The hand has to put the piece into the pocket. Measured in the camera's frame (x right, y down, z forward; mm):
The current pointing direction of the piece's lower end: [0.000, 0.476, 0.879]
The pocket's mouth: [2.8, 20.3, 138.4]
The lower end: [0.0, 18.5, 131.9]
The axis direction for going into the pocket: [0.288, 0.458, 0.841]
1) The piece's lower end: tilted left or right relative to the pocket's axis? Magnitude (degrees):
Left, 17 deg
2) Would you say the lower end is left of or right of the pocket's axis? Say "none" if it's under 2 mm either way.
none
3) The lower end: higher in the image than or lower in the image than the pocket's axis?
Lower
